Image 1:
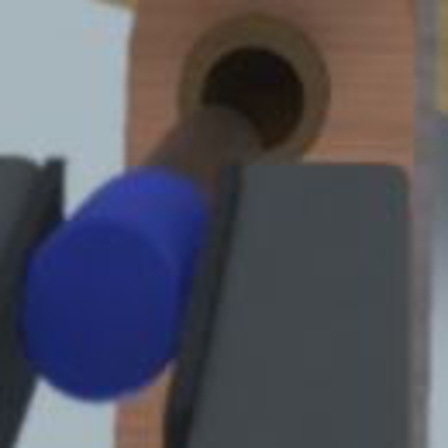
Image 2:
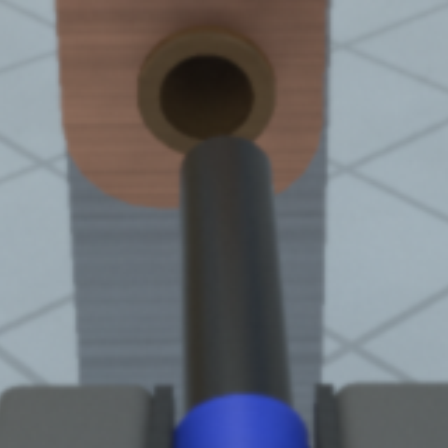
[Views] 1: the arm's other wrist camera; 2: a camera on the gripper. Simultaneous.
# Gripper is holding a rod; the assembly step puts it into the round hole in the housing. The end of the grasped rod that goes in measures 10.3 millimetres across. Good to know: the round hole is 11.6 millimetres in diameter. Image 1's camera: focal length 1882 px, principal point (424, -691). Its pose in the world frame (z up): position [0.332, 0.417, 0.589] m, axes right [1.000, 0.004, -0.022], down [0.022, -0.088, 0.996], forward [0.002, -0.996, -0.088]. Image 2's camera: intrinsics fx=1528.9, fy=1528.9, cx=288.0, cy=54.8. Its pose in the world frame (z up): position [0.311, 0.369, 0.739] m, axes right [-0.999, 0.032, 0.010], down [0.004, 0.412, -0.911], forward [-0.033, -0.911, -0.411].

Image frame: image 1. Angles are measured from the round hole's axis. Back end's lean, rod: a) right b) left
b
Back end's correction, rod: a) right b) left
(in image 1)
a
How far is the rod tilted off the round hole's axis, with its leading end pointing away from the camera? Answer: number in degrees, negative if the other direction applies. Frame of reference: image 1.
+9
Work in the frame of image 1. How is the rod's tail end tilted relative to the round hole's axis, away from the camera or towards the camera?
towards
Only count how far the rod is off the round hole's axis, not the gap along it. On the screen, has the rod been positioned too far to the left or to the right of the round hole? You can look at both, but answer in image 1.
It has been positioned too far to the left.
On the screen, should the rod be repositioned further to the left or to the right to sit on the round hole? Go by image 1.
It should be repositioned further to the right.
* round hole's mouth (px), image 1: (252, 99)
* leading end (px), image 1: (211, 160)
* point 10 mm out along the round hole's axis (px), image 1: (243, 131)
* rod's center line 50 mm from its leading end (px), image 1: (118, 286)
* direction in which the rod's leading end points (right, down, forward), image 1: [0.03, 0.25, 0.97]
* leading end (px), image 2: (225, 173)
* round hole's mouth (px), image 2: (206, 97)
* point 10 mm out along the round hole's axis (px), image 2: (205, 135)
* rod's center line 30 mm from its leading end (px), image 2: (236, 370)
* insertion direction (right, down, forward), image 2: [-0.04, -0.41, 0.91]
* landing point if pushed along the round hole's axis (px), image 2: (225, 98)
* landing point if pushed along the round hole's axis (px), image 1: (231, 98)
